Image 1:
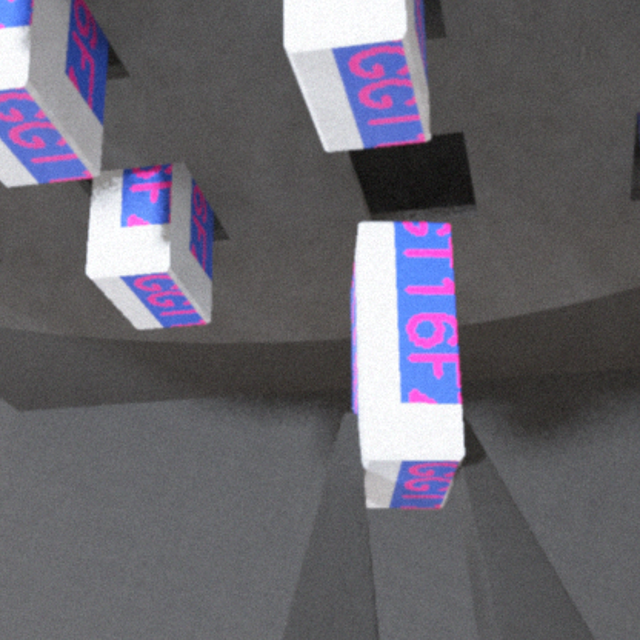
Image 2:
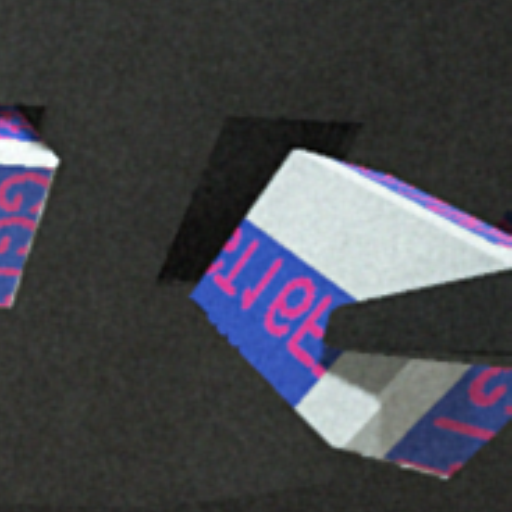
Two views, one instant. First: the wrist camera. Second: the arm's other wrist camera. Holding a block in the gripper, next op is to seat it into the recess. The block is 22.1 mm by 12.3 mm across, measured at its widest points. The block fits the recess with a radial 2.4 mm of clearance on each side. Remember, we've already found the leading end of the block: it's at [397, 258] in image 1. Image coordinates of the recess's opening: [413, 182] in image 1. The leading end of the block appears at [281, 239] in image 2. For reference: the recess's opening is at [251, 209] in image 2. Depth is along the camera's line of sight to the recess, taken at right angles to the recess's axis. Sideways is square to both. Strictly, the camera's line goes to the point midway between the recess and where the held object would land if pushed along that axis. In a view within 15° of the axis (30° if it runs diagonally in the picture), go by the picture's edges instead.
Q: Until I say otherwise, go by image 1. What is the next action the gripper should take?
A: Swing the block's back end 3 degrees further from the camera, pivoting on its tip. Turn it 13 degrees anticlockwise, as seen from its back end. Shift the block 2.8 mm to the right. Then push it straight in.
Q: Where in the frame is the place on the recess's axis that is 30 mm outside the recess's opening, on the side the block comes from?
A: [422, 373]
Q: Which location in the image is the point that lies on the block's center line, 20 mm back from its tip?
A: [402, 387]
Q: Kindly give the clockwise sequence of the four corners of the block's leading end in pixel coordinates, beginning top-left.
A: [363, 222], [445, 222], [428, 290], [354, 290]
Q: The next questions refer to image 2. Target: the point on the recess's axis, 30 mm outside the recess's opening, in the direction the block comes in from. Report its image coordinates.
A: [379, 320]
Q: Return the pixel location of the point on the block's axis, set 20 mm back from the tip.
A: [381, 311]
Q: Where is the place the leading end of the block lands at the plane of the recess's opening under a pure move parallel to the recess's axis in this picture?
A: [236, 199]
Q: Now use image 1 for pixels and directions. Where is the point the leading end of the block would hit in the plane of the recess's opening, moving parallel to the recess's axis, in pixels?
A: [394, 179]
